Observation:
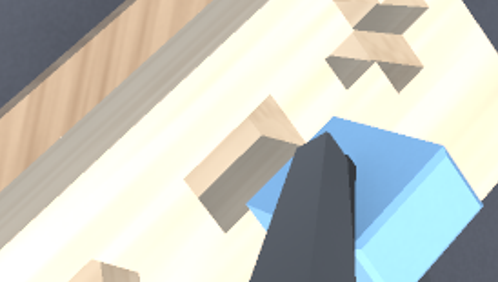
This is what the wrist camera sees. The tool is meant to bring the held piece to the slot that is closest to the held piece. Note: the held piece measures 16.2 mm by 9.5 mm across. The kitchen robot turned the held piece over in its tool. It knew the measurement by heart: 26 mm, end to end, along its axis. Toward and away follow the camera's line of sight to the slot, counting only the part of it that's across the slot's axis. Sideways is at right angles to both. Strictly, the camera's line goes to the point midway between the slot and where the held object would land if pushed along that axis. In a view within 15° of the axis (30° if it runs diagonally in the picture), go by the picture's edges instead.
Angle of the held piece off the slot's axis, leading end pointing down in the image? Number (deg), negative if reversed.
-1

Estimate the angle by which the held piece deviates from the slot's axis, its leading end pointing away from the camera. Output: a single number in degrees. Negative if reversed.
-2

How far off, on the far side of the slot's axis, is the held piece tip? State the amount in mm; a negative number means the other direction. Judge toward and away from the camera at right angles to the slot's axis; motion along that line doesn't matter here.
1.9

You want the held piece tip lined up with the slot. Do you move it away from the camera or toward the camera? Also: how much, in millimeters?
toward, 1.9 mm

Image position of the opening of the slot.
(248, 163)

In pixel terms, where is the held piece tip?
(306, 185)

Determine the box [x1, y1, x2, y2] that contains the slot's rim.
[183, 94, 309, 234]

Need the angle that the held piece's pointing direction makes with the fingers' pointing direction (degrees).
38°

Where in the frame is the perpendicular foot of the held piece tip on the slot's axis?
(295, 177)

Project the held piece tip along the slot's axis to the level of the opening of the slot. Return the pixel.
(259, 169)
